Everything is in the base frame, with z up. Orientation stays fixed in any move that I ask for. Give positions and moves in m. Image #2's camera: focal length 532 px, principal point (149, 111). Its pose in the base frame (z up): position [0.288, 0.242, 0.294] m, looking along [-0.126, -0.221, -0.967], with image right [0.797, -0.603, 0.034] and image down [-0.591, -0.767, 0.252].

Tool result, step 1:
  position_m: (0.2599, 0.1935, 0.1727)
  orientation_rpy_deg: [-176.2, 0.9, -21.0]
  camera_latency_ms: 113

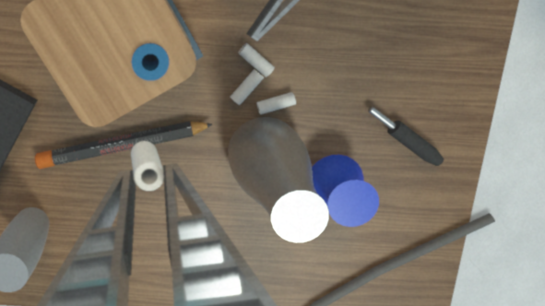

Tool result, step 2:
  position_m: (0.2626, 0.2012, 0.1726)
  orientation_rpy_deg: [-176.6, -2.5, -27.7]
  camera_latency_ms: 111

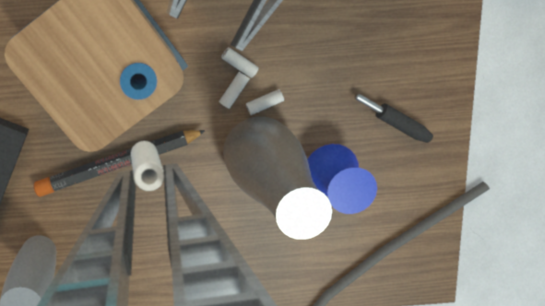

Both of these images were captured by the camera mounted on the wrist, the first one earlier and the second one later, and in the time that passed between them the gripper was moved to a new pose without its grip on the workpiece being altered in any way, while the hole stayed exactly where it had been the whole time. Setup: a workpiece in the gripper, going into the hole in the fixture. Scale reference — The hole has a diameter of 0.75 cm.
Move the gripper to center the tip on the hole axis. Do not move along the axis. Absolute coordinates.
(0.2636, 0.2029, 0.1726)
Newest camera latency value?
111 ms
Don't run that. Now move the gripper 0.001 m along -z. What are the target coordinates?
(0.2626, 0.2012, 0.1716)
